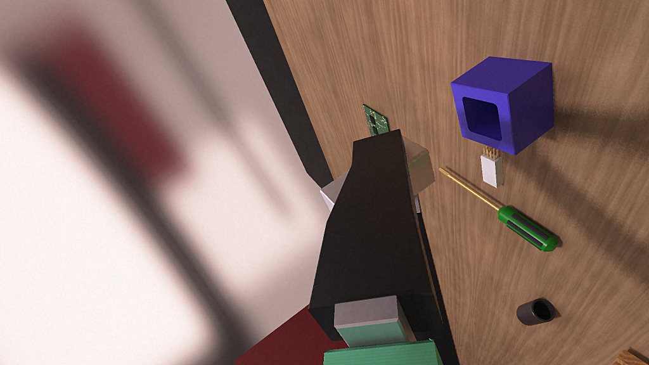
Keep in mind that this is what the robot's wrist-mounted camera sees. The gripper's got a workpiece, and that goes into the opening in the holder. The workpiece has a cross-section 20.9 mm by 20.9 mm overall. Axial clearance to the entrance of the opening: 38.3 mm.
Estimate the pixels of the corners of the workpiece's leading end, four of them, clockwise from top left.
(400, 134), (428, 149), (435, 181), (409, 165)
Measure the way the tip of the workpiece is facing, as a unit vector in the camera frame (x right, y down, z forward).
[0.82, -0.55, 0.16]
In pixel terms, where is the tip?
(418, 157)
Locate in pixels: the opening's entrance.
(481, 118)
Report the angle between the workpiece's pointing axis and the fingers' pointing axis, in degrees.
58°
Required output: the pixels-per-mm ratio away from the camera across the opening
1.3
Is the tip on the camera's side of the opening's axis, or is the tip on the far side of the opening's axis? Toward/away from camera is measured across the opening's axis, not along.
far side
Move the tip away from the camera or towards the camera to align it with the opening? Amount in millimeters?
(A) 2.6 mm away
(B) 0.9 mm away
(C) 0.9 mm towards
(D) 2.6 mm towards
D
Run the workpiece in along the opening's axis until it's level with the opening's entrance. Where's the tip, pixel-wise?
(475, 116)
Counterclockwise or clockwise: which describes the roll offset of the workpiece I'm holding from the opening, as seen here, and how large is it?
Clockwise, 4°.
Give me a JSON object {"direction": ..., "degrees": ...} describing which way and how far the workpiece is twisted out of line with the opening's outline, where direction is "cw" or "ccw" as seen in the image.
{"direction": "cw", "degrees": 4}
